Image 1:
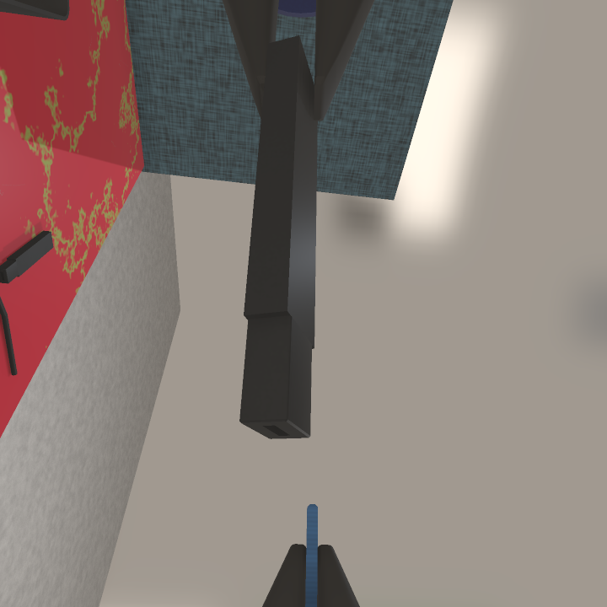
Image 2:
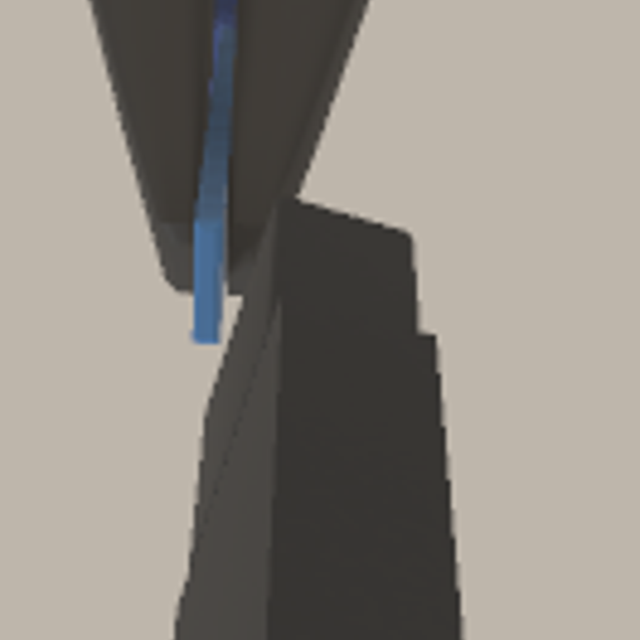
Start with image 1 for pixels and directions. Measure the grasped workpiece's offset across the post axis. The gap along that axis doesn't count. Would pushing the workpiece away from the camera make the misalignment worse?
No
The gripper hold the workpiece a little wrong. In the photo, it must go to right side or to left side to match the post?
Right side
